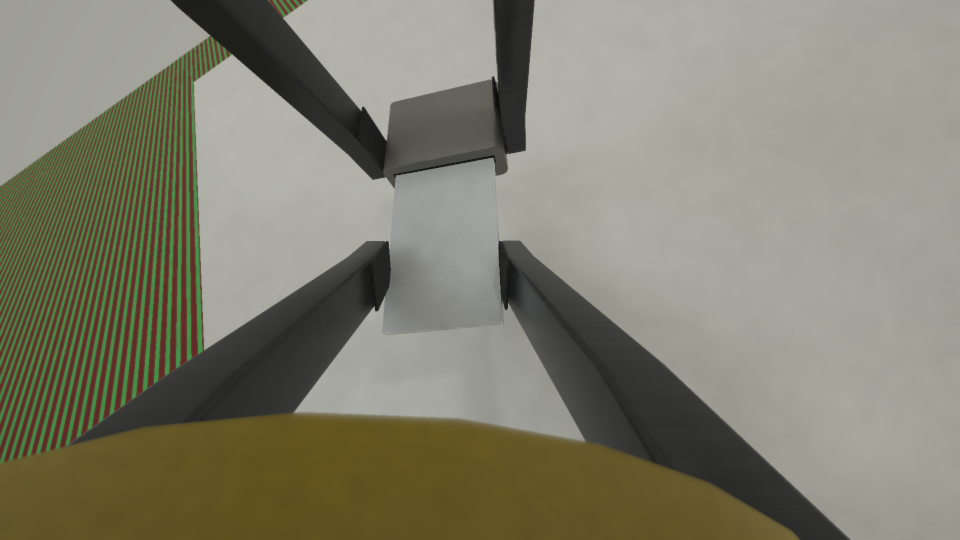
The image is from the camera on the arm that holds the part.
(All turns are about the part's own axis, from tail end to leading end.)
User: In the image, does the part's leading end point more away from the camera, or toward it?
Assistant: away
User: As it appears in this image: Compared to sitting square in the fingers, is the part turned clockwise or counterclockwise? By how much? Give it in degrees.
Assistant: counterclockwise, 16 degrees
